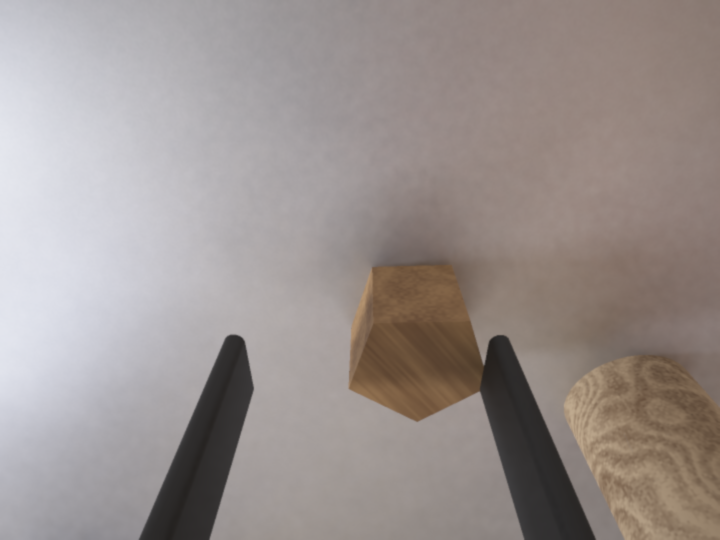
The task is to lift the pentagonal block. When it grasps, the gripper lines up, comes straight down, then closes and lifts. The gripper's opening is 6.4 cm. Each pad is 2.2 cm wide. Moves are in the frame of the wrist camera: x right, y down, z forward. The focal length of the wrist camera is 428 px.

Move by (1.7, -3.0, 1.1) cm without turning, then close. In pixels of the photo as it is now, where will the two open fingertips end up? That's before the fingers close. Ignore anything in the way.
(315, 257) and (530, 257)

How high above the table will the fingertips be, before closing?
0.5 cm

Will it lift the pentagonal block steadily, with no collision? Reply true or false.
true
